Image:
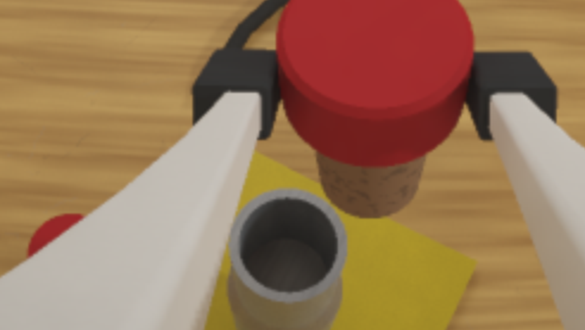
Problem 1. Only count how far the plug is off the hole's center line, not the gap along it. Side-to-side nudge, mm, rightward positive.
-12.3 mm

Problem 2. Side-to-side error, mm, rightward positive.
12.3 mm

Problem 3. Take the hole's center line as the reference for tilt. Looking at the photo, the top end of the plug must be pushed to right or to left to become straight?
right

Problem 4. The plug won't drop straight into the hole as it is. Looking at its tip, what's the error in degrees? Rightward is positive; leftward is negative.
+4°

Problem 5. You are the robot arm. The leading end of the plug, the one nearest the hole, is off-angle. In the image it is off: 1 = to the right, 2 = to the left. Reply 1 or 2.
1

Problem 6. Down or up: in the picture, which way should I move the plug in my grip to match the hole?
down

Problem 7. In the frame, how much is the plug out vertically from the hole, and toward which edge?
3.6 mm, toward the top edge

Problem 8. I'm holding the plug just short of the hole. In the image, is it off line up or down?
up

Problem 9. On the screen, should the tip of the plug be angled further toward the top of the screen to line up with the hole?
Yes

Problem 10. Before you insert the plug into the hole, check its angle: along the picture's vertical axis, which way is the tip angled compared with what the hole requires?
Down

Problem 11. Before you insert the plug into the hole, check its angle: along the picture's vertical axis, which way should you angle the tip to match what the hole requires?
Up
